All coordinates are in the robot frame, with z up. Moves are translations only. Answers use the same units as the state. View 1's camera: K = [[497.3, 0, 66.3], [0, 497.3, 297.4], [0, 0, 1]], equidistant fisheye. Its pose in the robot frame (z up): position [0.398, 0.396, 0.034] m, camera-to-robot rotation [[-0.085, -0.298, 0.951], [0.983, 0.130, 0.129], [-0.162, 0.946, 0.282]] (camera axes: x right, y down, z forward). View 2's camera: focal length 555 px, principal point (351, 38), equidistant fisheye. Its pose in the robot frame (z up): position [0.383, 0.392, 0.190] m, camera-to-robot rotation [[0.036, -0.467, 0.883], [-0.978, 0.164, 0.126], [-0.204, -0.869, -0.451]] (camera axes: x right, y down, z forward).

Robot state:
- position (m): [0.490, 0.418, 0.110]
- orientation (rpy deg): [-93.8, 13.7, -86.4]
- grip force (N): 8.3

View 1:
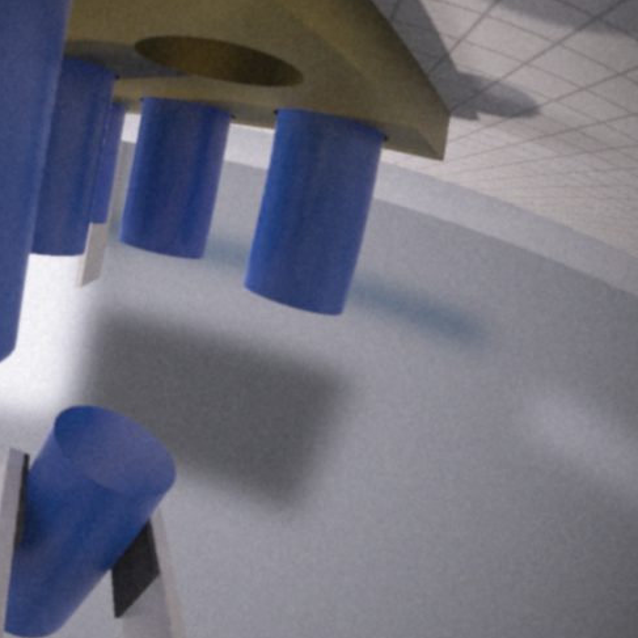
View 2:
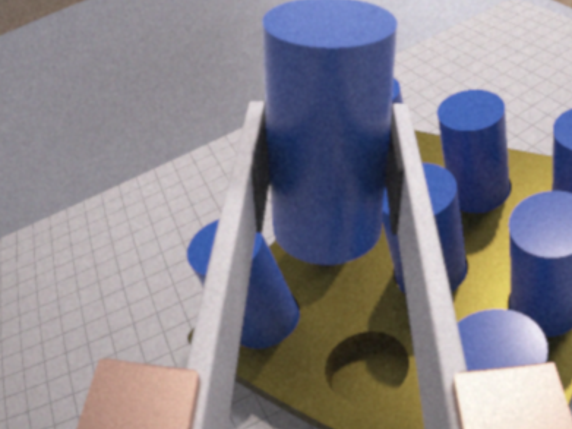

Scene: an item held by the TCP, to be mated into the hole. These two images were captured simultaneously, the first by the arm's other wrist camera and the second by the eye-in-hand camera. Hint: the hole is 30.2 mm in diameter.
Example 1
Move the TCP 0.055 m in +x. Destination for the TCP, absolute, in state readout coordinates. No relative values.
[0.545, 0.418, 0.110]
